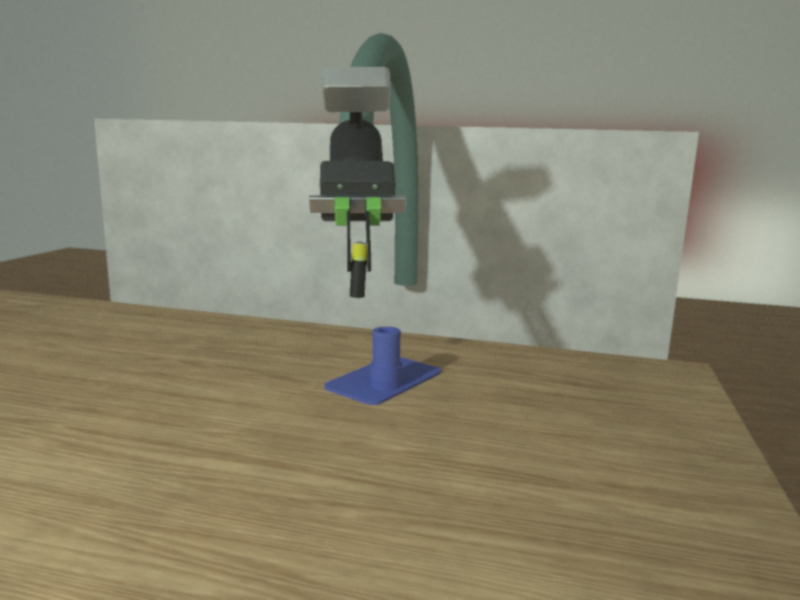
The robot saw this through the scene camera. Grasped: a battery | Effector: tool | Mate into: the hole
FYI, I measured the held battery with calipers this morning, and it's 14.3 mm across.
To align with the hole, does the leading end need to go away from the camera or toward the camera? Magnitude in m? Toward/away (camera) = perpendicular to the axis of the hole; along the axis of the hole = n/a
Hard to tell from this view: somewhere between 0.0000 m and 0.0140 m away. A closer look or another angle would help.
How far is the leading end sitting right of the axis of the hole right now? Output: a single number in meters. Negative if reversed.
-0.0283
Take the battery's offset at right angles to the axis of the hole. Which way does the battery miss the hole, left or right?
left
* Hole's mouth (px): (386, 330)
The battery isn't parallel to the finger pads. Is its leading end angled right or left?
Left
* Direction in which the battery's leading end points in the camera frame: [-0.07, 0.97, 0.21]
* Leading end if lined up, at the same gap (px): (387, 295)
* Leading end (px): (357, 296)
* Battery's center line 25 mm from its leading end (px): (358, 270)
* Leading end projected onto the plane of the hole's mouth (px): (356, 331)
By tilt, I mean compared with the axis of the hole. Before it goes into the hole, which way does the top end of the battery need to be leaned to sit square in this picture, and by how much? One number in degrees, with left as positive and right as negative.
2.8°
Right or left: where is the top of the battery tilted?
right
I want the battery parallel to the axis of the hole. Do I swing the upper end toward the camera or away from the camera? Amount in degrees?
2.2° toward
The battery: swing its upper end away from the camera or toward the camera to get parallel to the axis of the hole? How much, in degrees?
2.2° toward
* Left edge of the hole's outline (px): (379, 330)
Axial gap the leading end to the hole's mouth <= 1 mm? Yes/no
No
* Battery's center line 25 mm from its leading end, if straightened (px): (357, 270)
